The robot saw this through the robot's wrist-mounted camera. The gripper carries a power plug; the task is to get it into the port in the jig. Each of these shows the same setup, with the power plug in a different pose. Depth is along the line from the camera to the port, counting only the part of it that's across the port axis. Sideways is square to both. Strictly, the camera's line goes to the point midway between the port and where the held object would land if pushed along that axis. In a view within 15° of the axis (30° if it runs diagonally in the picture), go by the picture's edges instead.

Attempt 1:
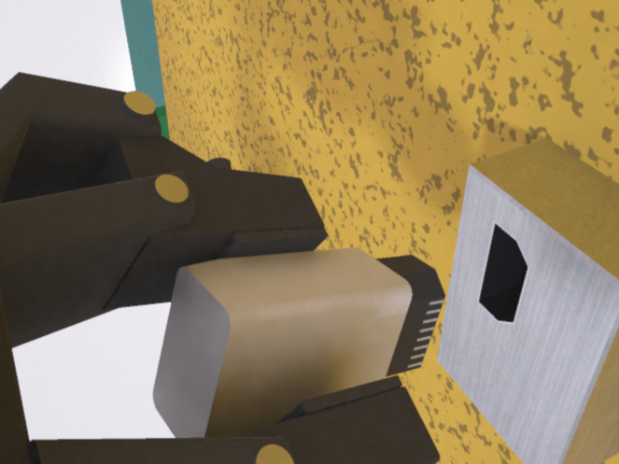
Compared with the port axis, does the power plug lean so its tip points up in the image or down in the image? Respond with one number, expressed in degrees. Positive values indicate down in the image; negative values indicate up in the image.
8
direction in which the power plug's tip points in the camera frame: [0.79, 0.00, 0.61]

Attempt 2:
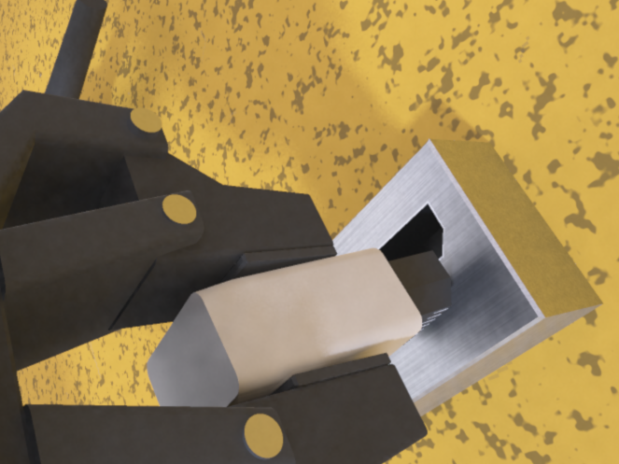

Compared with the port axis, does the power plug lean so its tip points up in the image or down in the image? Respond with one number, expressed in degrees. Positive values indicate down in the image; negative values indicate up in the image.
-5
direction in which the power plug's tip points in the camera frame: [0.79, -0.10, 0.61]

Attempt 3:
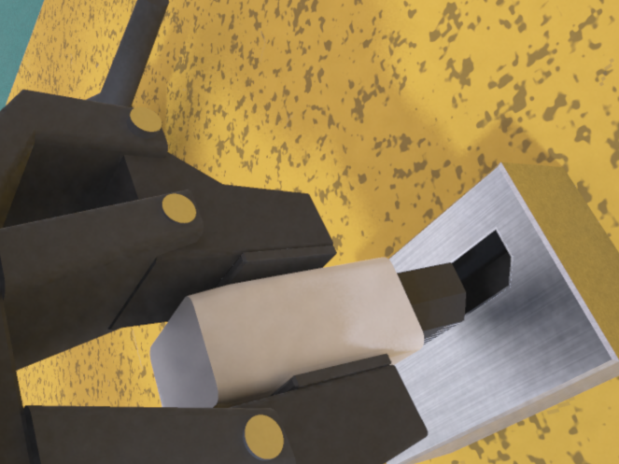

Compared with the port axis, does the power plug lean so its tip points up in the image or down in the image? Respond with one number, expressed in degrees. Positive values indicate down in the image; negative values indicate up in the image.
-6
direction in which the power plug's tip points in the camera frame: [0.86, -0.08, 0.50]

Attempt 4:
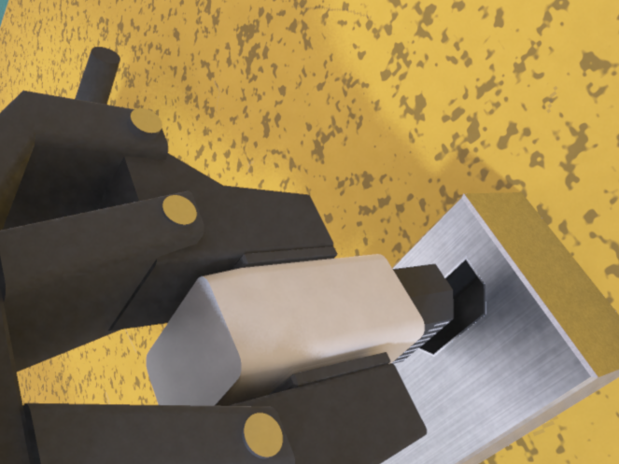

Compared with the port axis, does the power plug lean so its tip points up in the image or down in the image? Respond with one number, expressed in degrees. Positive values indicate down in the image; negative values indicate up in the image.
0
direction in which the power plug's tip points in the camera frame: [0.79, 0.00, 0.61]
